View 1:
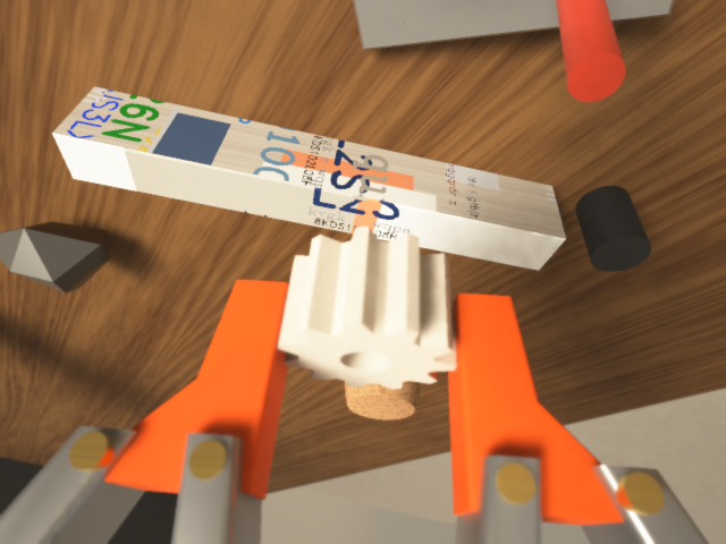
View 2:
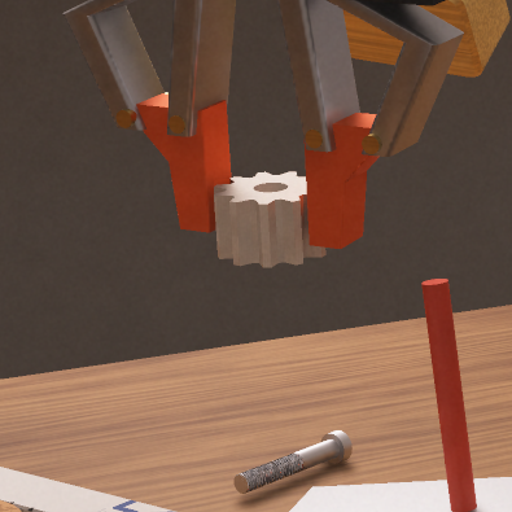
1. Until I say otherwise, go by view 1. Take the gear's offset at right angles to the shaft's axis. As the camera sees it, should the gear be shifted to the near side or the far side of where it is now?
the near side
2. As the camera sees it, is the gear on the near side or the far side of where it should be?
the far side
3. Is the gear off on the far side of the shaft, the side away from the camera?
Yes
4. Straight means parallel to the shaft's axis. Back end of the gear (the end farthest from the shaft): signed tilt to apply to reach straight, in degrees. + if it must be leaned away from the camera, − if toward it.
-5°
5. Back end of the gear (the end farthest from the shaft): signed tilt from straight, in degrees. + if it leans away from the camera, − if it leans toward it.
5°
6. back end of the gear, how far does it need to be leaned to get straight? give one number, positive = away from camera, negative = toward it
-5°
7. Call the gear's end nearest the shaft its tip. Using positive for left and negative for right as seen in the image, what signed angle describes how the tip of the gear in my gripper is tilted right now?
7°
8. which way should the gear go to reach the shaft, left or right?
right
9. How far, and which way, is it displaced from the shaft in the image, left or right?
30 mm left
